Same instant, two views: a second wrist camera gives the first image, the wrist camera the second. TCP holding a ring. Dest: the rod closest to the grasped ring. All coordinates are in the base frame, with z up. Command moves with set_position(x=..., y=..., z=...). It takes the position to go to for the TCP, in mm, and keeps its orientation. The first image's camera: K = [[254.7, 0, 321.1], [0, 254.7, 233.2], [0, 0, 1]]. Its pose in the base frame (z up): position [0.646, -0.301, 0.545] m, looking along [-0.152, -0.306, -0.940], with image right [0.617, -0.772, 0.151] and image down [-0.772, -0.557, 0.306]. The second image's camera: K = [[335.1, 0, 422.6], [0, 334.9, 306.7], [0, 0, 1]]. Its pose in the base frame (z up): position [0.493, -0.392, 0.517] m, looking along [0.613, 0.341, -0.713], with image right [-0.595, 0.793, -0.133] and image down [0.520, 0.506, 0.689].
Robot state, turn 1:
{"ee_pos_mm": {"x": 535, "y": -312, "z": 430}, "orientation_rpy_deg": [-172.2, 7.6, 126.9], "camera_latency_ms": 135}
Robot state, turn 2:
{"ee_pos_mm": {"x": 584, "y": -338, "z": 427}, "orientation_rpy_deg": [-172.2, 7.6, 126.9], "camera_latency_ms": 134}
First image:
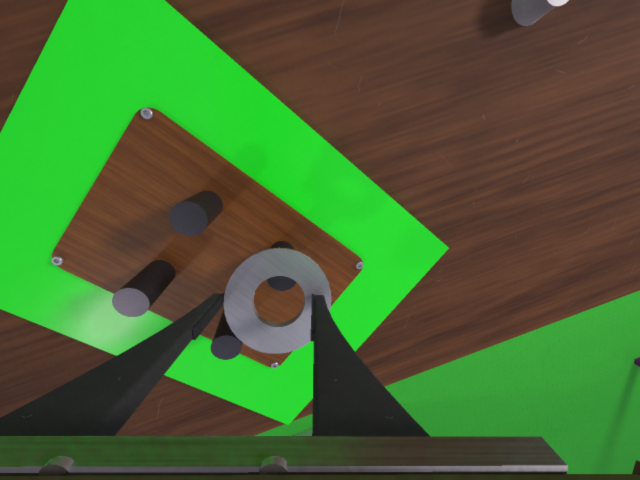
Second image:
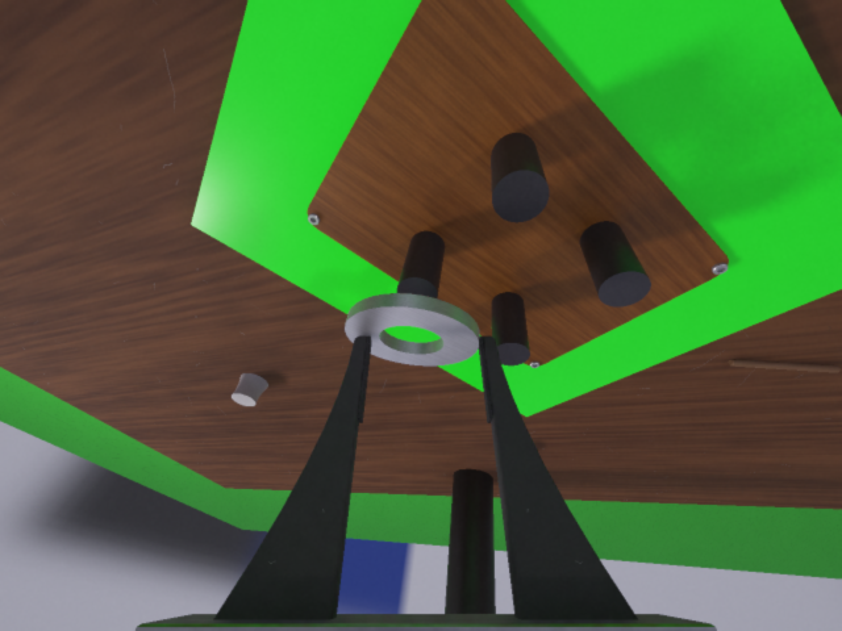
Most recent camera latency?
134 ms

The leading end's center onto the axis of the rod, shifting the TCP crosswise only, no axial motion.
set_position(x=586, y=-339, z=427)
